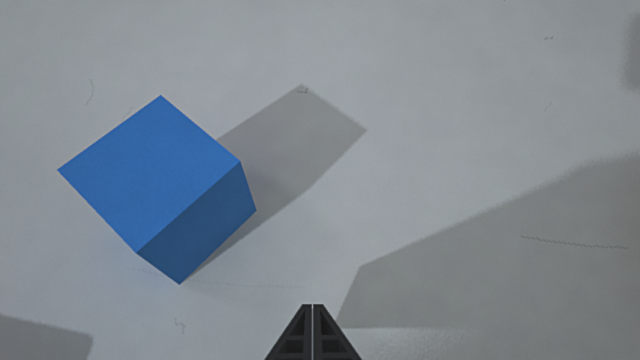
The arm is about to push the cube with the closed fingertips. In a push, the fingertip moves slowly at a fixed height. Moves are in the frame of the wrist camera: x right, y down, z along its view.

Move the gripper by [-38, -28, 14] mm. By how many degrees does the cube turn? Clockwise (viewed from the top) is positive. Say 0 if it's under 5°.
0

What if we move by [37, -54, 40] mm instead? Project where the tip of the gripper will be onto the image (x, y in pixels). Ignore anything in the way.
[410, 149]

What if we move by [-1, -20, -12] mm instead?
[305, 265]
